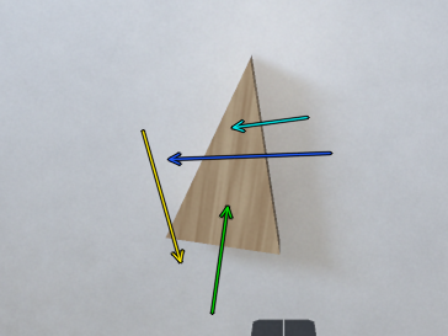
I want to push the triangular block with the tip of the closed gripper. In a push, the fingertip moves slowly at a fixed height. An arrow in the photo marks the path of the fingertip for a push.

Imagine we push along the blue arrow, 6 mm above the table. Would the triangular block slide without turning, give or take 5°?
No.
